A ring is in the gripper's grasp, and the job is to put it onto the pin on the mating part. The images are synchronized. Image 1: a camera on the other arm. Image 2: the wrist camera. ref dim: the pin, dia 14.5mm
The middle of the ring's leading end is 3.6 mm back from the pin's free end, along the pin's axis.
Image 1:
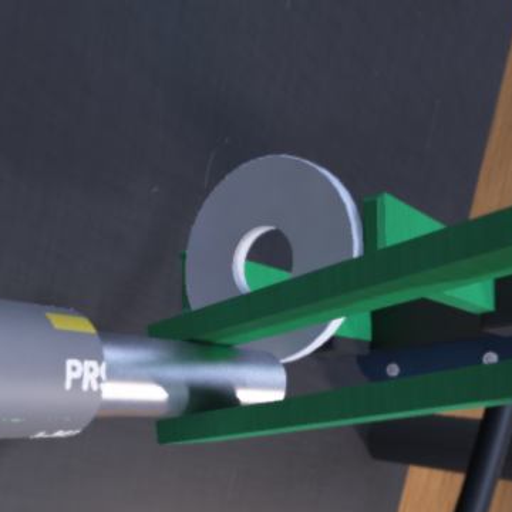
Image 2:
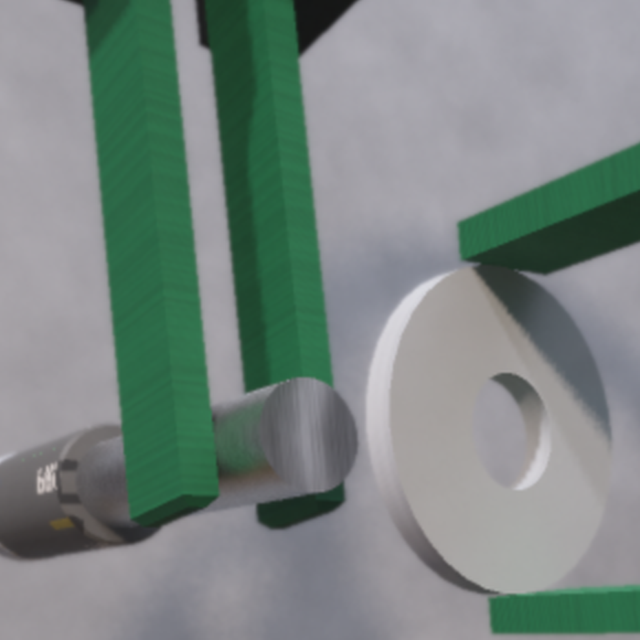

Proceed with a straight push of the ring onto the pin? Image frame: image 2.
No. Swing the ring's tail end 4° toward the camera, pivoting on its leading end. Shift the ring 5.3 mm up in the image and 26.5 mm toward the camera. Then push it straight on.
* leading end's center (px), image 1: (262, 263)
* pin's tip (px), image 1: (258, 383)
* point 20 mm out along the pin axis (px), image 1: (302, 385)
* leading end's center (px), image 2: (488, 435)
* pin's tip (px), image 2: (310, 435)
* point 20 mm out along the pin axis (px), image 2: (408, 410)
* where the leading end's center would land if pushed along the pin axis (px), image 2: (471, 439)
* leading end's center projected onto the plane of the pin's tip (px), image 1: (253, 260)

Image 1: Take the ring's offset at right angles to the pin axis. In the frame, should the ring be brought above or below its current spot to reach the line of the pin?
Below
